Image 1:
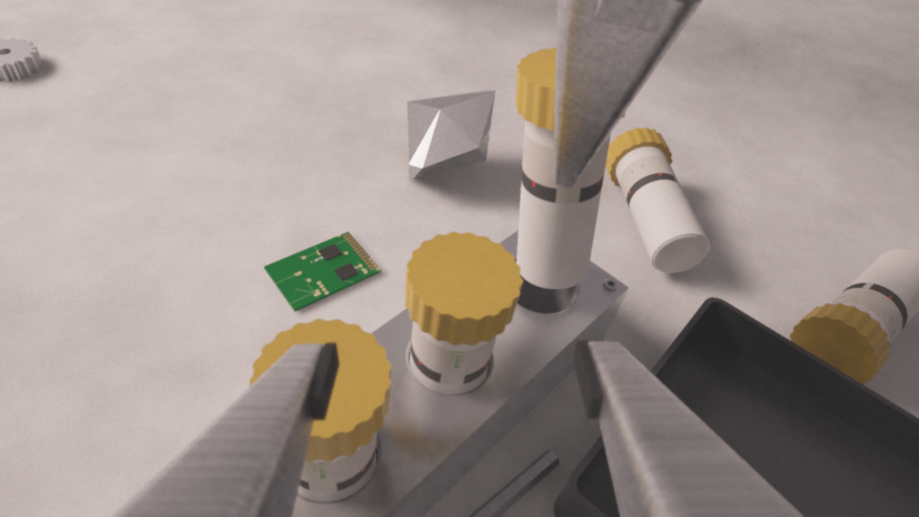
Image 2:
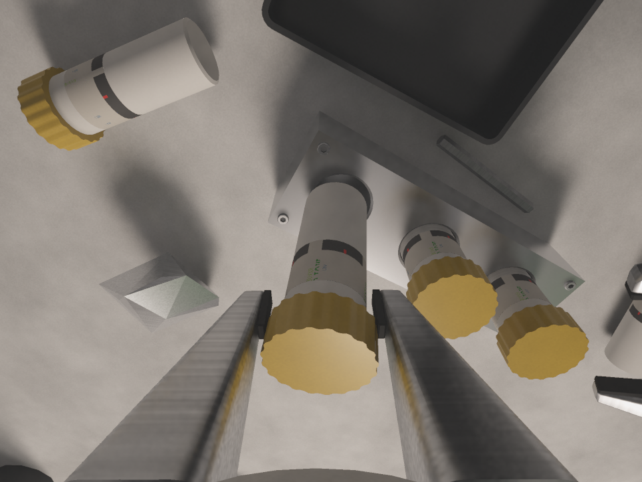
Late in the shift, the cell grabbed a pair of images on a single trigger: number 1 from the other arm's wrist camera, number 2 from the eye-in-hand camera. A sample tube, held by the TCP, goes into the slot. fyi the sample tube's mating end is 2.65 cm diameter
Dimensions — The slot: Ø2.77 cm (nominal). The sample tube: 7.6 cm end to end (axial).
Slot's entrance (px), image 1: (541, 283)
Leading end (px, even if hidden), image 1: (552, 266)
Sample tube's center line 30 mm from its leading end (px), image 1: (559, 200)
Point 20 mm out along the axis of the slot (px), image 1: (553, 246)
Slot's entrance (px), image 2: (340, 204)
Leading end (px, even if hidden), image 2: (335, 207)
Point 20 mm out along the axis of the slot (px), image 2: (342, 225)
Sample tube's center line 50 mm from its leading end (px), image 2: (326, 293)
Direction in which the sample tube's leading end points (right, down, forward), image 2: [0.09, -0.64, 0.76]
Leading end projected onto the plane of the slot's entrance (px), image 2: (335, 200)
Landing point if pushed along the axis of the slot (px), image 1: (547, 280)
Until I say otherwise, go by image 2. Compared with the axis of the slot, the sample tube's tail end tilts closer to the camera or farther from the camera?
Farther
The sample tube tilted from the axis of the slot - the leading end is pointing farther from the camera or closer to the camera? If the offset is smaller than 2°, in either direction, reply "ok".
Closer
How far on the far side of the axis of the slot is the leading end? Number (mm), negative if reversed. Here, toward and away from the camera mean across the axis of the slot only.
-2
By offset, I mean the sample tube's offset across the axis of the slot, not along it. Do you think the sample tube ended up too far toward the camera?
Yes
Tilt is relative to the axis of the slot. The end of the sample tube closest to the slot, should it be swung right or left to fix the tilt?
It should be swung left.
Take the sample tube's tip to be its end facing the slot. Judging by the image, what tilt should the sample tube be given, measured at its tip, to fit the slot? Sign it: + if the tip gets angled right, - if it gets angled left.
-6°
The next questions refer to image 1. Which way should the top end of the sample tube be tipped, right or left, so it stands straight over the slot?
It should be tipped right.
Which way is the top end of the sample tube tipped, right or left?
It's tipped left.
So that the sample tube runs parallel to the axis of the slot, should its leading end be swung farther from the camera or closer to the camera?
Farther
